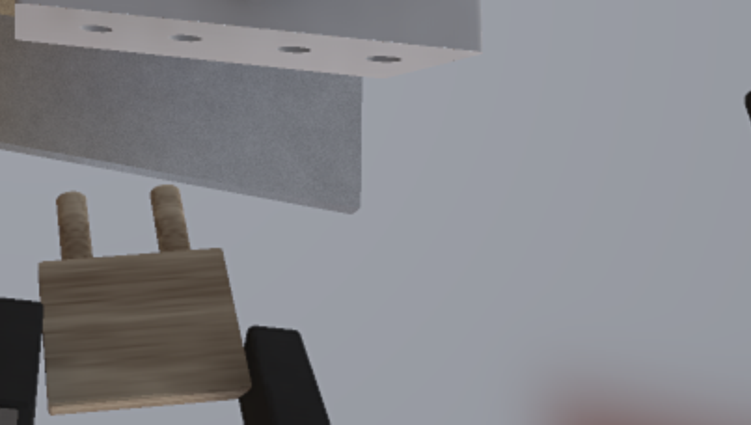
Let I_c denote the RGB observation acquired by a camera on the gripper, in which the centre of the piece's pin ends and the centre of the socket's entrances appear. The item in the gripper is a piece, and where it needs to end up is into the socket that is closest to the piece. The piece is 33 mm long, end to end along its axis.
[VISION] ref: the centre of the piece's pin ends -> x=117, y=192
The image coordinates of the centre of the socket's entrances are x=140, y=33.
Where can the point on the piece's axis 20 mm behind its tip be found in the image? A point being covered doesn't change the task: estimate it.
x=134, y=311
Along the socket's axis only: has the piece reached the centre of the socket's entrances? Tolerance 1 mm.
No
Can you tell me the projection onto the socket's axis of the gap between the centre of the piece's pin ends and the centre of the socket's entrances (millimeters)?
29 mm
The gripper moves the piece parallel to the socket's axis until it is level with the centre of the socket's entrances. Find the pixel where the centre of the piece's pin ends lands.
x=129, y=33
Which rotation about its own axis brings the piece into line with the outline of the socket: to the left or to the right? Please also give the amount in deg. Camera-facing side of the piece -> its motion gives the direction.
Right, 2°
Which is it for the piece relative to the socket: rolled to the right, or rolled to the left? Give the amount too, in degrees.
Left, 2°
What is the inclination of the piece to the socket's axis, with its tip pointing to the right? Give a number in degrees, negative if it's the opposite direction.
-12
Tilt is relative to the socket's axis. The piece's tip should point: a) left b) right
b
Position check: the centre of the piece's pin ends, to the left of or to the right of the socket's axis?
Left
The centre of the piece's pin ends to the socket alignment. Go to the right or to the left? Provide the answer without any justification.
Right
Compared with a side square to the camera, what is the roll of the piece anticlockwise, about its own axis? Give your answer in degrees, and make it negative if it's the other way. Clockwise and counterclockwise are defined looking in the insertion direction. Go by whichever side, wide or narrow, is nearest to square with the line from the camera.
-7
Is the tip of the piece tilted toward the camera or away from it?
away
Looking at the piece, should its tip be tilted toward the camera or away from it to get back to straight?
toward
